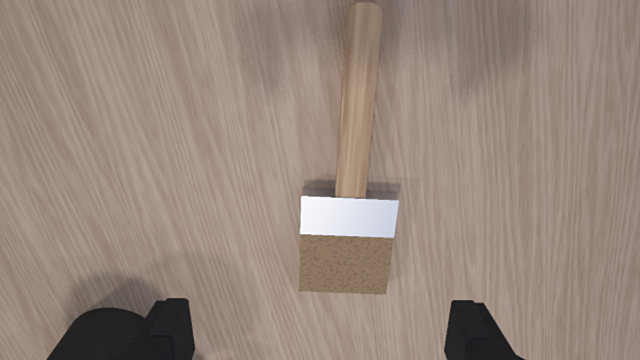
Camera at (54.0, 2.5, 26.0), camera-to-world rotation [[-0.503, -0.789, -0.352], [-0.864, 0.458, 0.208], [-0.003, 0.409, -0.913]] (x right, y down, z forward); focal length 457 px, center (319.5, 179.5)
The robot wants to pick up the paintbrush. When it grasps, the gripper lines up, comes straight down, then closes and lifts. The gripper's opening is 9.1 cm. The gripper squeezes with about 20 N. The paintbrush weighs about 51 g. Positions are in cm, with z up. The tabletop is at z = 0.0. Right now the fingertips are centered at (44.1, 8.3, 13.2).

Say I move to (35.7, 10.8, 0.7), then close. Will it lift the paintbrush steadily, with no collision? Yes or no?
Yes

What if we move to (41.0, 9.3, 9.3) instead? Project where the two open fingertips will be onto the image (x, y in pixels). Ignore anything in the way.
(235, 320) and (432, 321)

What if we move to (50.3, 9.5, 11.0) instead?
(78, 179) and (331, 180)
